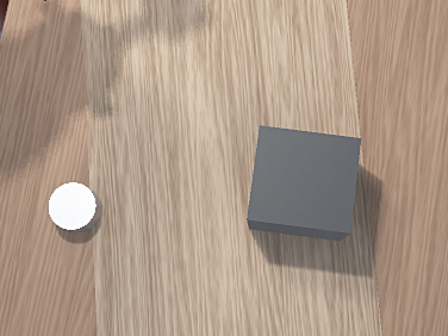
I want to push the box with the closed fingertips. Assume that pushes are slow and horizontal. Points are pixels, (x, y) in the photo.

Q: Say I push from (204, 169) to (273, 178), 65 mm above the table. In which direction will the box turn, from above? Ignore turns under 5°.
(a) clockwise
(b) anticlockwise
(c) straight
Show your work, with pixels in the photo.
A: In the photo, it goes mostly right.
The center of mass is at (302, 186). Projected to the push's height, it's at (303, 180).
The push's line passes through the center of mass.
Pushing right, through the center of mass, slides it with almost no turn.
Answer: c
